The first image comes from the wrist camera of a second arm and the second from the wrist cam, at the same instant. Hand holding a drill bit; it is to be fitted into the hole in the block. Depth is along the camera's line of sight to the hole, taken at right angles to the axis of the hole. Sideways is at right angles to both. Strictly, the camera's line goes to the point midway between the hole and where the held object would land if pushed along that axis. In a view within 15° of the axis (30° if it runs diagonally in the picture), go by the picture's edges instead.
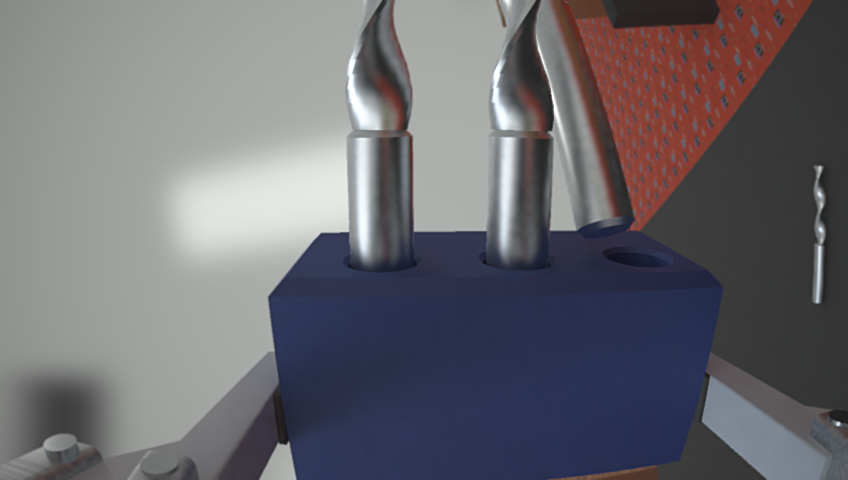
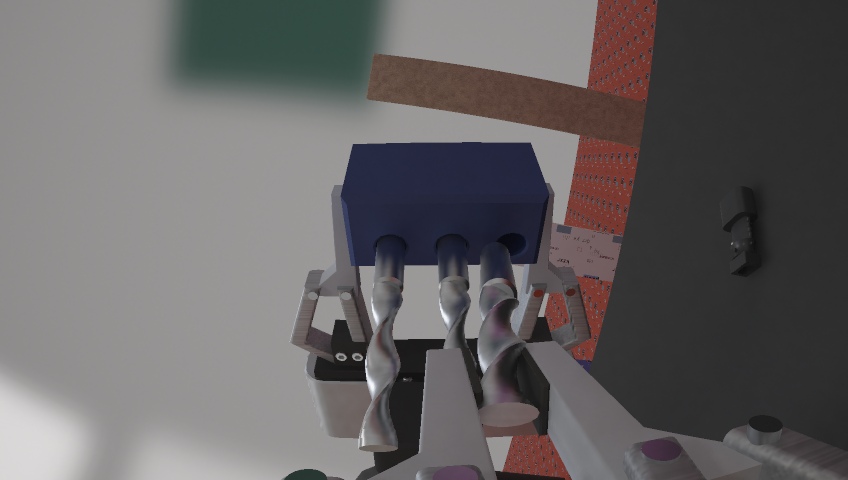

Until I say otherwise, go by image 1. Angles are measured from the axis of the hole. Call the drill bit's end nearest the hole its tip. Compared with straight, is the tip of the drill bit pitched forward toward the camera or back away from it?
The tip is pitched forward toward the camera.

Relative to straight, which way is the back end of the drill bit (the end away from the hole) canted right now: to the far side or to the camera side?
Far side

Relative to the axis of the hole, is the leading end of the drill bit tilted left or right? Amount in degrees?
18° right

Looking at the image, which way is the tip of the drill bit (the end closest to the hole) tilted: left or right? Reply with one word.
right

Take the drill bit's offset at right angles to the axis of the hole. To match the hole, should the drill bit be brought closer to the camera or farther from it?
Farther

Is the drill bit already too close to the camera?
Yes
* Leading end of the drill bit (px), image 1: [607, 231]
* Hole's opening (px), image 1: [638, 256]
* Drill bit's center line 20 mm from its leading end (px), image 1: [580, 124]
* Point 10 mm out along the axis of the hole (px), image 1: [643, 199]
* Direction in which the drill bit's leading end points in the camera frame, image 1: [0.13, 0.96, -0.25]
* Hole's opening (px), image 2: [511, 246]
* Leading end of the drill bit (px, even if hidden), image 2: [495, 255]
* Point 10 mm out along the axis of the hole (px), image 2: [515, 265]
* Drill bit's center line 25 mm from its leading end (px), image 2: [496, 275]
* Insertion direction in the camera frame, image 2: [0.00, -0.65, 0.76]
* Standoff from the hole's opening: 4.4 mm
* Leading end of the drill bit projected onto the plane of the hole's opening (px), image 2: [493, 247]
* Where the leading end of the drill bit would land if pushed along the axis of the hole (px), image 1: [604, 257]
